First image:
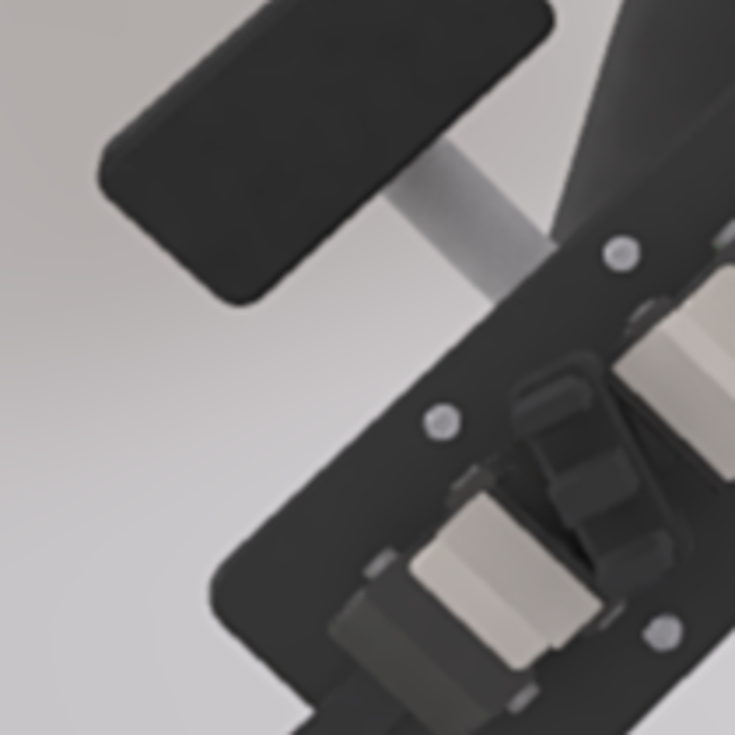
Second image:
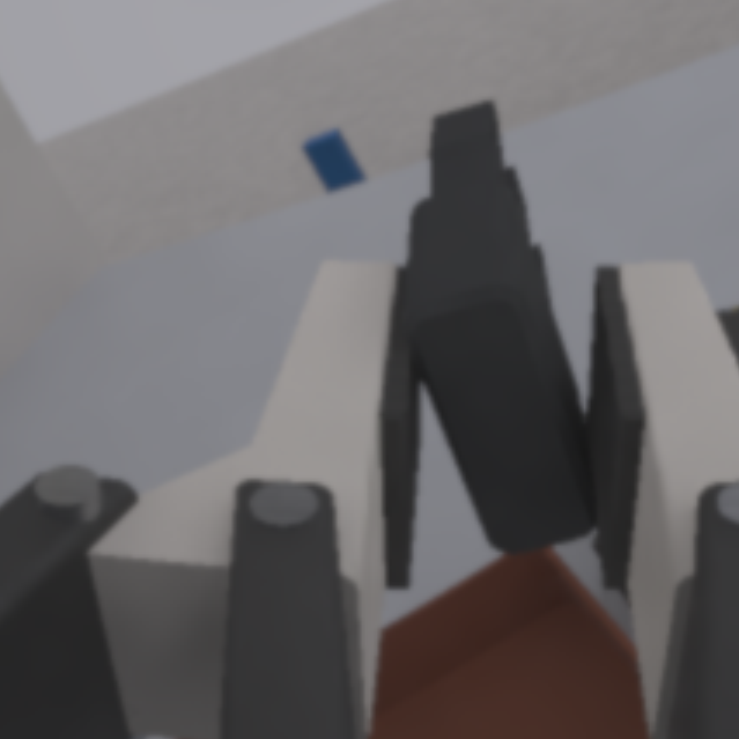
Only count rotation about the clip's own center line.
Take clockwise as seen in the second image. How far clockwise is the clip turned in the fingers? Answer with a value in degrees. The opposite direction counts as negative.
-17
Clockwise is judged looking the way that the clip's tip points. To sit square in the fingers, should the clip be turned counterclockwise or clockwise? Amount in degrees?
Clockwise, 17 degrees
